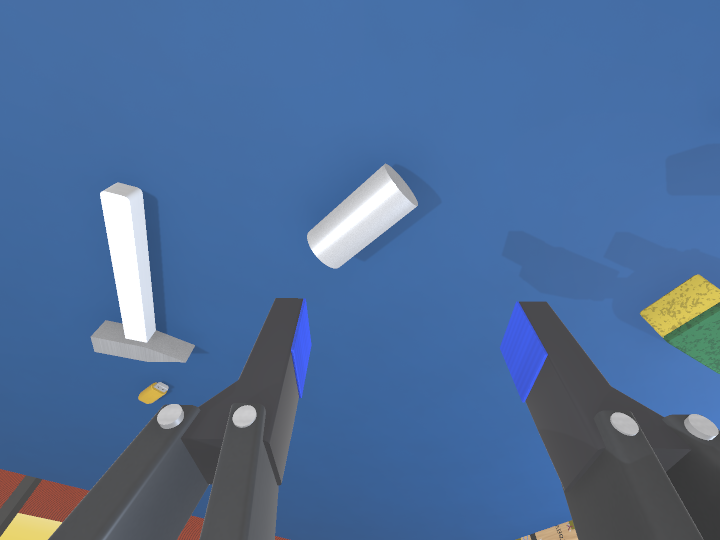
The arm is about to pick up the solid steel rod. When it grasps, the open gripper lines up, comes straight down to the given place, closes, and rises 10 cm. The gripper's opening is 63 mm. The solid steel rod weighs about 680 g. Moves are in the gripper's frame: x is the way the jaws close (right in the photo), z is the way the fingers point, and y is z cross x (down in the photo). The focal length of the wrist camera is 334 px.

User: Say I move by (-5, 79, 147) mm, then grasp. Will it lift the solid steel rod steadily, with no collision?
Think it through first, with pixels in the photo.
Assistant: Open fingertips: (337, 265) and (414, 266)
Their height above the table: 23 mm
Way in: a finger hits the solid steel rod at (325, 264).
Answer: No

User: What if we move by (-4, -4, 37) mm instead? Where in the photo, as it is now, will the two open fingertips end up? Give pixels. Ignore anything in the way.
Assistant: (312, 250) and (468, 251)

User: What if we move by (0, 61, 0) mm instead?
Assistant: (321, 426) and (470, 429)

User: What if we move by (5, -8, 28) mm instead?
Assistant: (332, 255) and (501, 257)

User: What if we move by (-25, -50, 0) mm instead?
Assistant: (183, 165) and (453, 167)
